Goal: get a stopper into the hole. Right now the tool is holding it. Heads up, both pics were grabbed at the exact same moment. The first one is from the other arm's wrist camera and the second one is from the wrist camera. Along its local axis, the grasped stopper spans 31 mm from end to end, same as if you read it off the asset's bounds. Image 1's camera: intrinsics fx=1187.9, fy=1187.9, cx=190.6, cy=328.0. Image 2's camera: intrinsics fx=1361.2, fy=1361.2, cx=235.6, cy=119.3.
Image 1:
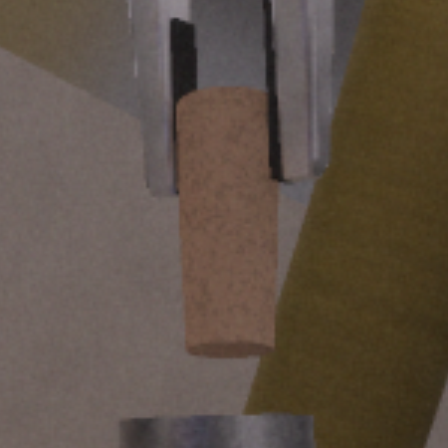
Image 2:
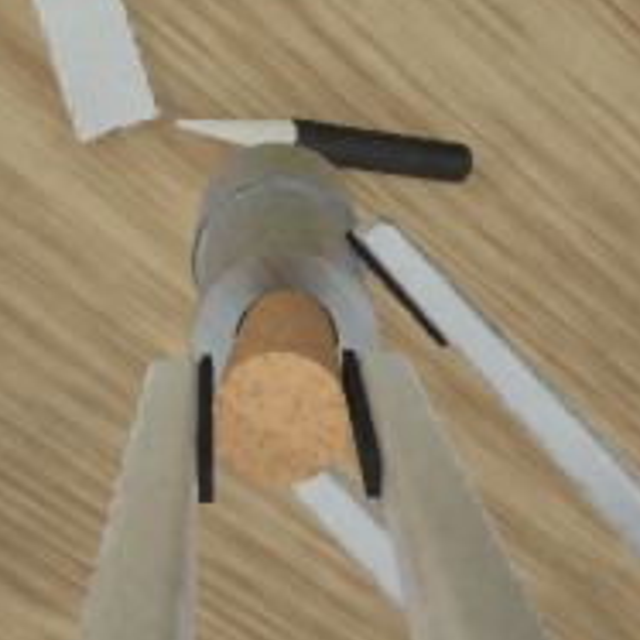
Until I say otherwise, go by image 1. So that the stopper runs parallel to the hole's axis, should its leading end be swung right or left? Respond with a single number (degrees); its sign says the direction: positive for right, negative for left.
1.1
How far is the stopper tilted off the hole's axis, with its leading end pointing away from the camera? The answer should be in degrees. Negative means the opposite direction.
-6.1
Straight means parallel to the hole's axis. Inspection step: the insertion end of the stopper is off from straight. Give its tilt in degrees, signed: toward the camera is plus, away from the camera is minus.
6.1°
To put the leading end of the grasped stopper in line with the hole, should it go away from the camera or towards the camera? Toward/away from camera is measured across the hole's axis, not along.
Towards
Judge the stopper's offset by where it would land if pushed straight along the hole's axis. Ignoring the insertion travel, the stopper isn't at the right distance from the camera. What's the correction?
Bring it closer to the camera.
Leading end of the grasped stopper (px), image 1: [230, 350]
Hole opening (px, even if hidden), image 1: [215, 418]
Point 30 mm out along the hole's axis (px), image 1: [208, 164]
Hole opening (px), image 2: [286, 340]
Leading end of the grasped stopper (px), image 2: [286, 335]
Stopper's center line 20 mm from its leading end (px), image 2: [282, 385]
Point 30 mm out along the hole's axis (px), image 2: [294, 445]
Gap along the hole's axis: 8.1 mm
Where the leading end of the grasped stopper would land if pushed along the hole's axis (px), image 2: [284, 312]
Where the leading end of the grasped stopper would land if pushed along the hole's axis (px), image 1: [232, 418]
